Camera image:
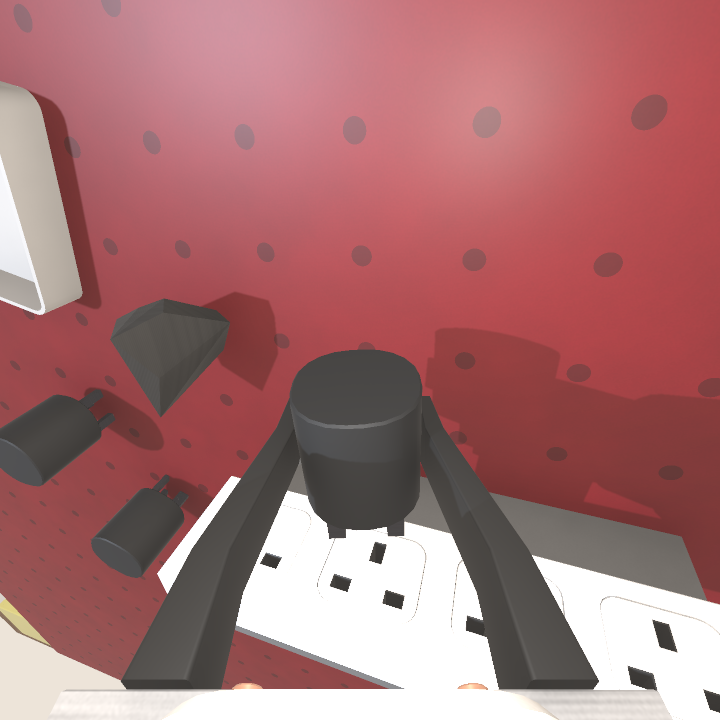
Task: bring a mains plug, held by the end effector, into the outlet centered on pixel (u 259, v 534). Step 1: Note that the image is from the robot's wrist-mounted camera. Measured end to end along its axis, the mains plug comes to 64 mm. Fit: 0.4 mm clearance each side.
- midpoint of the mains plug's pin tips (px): (366, 512)
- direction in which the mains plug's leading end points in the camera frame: [0.06, 0.85, 0.52]
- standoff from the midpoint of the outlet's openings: 25 mm
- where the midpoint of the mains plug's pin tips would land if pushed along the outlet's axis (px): (366, 549)
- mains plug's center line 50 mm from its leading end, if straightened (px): (365, 416)
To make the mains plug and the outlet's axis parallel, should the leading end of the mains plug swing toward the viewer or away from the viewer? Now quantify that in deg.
away, 1°
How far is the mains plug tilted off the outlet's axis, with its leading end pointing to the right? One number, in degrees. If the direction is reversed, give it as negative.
3
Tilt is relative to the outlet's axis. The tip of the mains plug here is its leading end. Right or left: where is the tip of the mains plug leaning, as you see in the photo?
right
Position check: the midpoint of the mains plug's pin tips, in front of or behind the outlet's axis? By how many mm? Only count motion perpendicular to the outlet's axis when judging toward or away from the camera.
in front, 18 mm
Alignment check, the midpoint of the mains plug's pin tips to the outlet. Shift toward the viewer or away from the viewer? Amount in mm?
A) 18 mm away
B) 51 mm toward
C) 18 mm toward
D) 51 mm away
A
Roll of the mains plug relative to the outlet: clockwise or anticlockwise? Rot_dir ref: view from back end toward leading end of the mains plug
anticlockwise
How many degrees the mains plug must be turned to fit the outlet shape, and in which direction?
18° clockwise
